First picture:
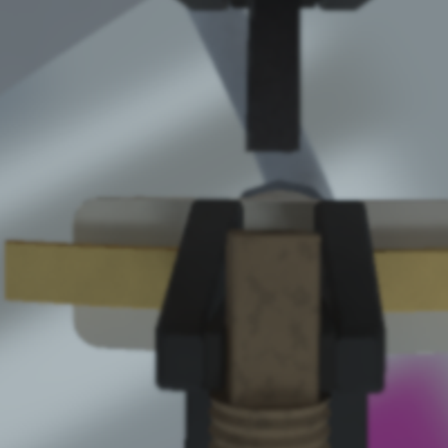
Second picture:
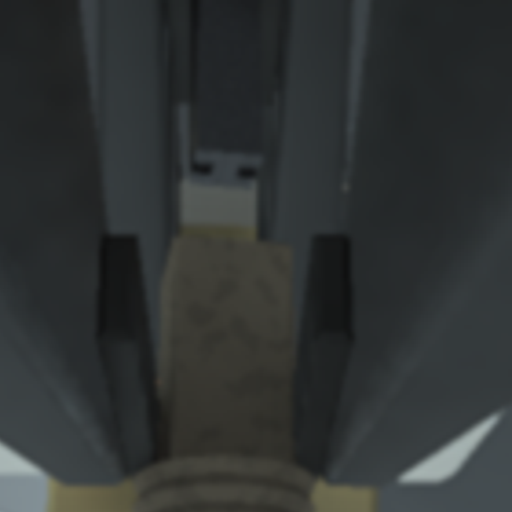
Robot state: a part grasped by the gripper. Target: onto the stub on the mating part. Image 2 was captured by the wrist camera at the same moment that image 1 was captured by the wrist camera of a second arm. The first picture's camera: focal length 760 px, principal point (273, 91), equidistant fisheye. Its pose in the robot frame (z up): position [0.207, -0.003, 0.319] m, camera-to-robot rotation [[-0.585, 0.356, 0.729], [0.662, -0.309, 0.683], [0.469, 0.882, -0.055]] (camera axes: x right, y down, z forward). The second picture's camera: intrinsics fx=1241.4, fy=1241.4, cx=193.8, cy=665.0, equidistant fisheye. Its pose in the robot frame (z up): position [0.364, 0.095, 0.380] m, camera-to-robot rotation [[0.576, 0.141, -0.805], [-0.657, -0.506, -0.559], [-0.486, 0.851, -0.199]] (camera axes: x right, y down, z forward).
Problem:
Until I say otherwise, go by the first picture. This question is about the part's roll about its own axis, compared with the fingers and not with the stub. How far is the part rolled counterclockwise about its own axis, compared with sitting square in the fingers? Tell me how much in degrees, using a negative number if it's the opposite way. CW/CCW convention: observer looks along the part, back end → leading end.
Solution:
-9
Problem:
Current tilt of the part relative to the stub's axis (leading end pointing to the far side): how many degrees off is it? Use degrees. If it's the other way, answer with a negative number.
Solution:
0
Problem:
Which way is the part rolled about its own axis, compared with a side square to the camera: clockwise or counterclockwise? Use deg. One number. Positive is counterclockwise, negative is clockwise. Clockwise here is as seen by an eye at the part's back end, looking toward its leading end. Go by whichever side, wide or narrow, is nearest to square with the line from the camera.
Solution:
-8
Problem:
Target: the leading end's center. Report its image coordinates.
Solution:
(271, 231)
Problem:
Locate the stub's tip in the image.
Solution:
(272, 151)
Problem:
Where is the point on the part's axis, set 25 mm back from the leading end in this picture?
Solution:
(269, 432)
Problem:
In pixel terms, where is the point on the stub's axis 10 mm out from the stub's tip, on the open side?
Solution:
(271, 235)
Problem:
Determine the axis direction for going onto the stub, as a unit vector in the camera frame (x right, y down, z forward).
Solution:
[0.01, -0.99, 0.13]
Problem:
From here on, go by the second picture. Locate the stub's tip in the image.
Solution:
(225, 170)
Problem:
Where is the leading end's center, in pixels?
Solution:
(224, 264)
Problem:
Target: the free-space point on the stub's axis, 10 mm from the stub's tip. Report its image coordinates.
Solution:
(225, 268)
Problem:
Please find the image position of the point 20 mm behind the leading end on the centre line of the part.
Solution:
(224, 485)
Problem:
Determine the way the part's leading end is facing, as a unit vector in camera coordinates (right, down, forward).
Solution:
[0.01, -0.99, 0.16]
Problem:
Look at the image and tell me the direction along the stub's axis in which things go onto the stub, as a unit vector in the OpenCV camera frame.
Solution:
[0.01, -0.99, 0.16]
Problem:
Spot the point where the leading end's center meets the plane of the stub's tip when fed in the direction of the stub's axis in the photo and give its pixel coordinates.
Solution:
(224, 171)
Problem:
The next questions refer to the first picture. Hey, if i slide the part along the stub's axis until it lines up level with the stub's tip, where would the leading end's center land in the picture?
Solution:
(272, 151)
